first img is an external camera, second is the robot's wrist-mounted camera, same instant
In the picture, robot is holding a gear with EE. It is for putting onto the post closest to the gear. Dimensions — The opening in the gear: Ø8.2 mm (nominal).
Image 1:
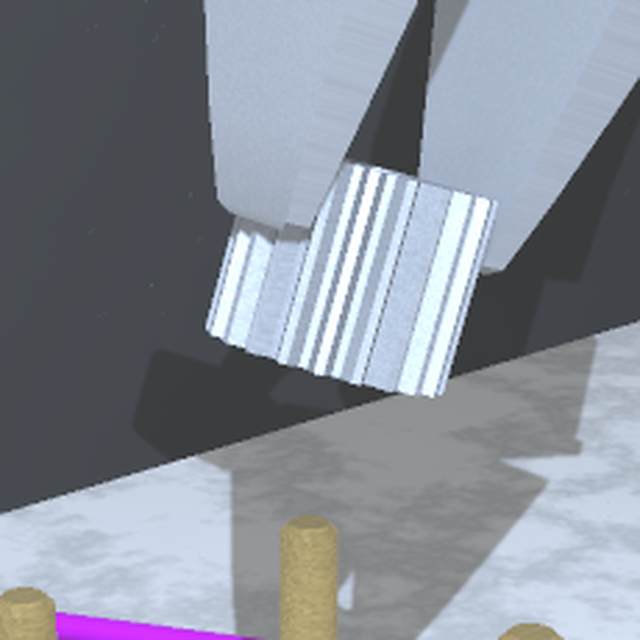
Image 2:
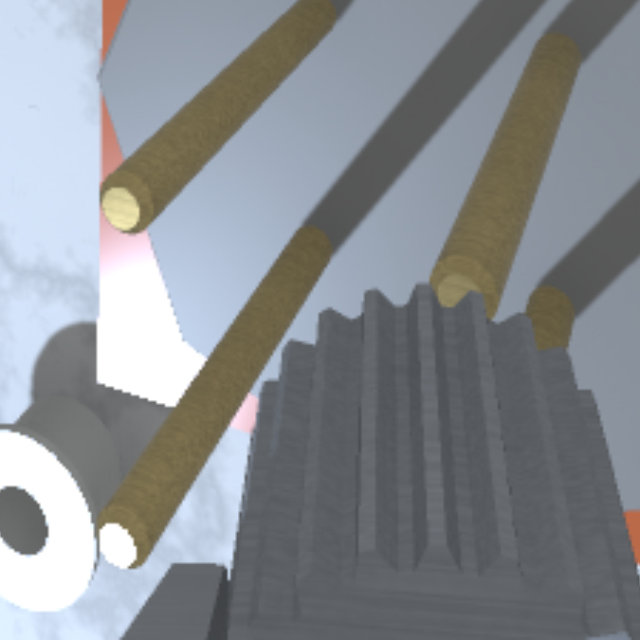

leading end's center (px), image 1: (323, 360)
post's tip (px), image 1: (309, 522)
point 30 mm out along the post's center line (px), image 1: (309, 244)
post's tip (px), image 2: (460, 298)
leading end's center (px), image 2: (427, 452)
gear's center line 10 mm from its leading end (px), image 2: (433, 584)
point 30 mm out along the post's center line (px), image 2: (344, 592)
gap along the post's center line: 17.5 mm
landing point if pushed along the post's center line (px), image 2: (481, 304)
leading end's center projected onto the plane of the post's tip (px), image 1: (322, 518)

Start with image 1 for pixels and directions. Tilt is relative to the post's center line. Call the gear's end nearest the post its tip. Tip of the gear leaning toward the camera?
Yes

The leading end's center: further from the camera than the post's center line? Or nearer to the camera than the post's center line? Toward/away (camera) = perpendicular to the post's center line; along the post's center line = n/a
further

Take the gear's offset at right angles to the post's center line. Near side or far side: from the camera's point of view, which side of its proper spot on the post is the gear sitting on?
Far side

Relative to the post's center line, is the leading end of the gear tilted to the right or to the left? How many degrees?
15° left

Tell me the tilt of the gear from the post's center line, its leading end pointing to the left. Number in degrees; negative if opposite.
15
